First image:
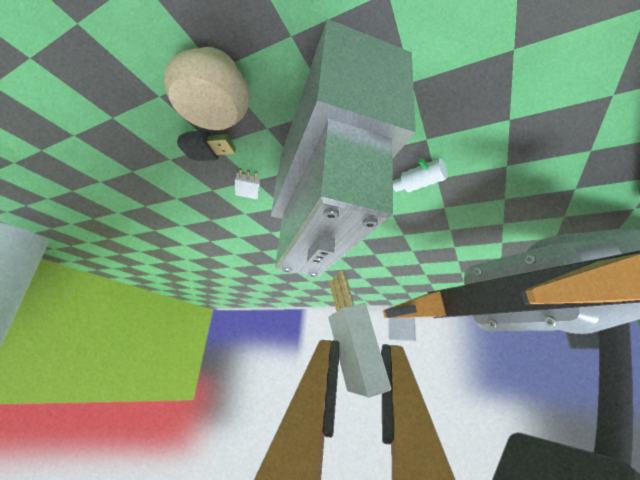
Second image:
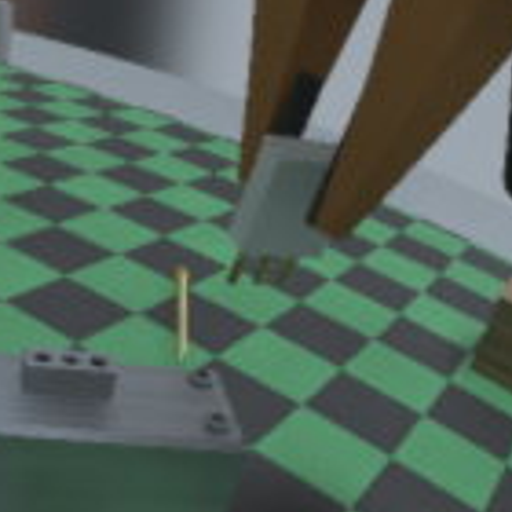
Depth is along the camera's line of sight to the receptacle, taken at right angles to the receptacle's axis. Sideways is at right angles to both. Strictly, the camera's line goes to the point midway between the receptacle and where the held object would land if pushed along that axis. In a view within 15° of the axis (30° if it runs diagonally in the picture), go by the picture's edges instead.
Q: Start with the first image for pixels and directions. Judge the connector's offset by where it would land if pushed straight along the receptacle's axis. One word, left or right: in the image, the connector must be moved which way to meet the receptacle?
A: left
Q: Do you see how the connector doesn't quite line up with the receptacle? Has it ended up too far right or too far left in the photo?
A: It's ended up too far right.
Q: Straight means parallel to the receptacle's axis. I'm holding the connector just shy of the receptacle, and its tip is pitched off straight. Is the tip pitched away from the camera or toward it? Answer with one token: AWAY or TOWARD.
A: TOWARD
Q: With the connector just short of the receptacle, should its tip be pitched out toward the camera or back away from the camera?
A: Back away from the camera
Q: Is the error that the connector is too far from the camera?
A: No
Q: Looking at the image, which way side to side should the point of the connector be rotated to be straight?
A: Right
